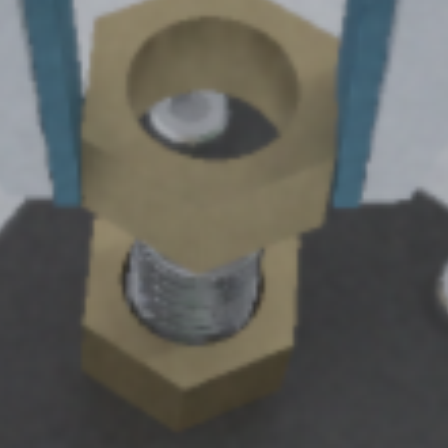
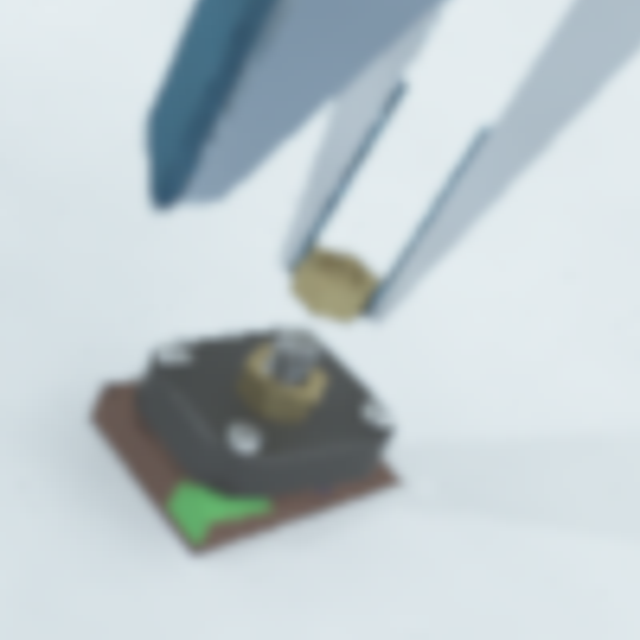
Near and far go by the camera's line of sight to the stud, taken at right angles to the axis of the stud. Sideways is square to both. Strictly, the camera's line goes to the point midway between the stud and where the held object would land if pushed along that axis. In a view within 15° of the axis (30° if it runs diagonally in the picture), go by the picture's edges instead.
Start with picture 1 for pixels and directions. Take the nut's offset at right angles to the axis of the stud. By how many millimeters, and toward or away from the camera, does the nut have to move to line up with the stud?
1.3 mm away from the camera.
